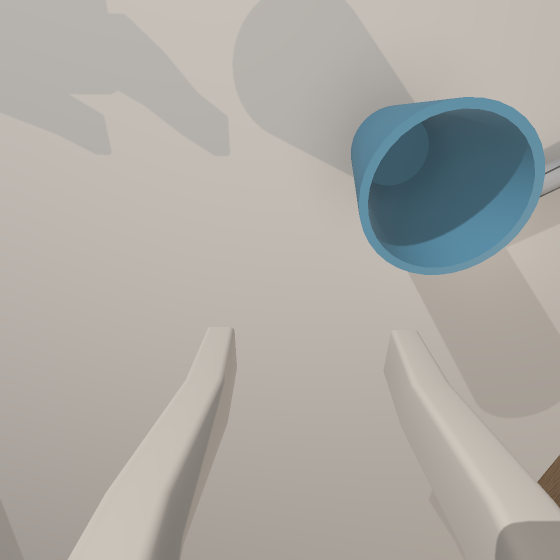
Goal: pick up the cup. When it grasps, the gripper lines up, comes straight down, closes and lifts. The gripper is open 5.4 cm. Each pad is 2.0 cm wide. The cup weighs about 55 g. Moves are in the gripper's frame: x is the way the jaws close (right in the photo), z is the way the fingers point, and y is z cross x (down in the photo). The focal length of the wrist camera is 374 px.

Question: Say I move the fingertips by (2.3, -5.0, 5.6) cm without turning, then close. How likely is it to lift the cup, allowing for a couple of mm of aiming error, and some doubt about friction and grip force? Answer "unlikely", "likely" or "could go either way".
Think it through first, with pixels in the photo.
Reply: Open fingertips: (300, 170) and (429, 172)
Their height above the table: 7.0 cm
Way in: clear.
The fingers overlap it by 2.1 cm from their tips.
Width at the pads: 0.8 cm
Once gripped, the pads press on it about 10° from head-on.
Weight: about 55 g
Center of mass: (413, 167), 3.0 cm horizontally from the middle of where it's gripped
The pads can hold that.
Answer: likely

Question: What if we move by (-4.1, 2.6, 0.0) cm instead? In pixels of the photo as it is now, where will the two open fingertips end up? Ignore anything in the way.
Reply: (135, 399) and (272, 401)

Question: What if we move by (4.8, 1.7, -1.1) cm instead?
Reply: (371, 410) and (525, 413)
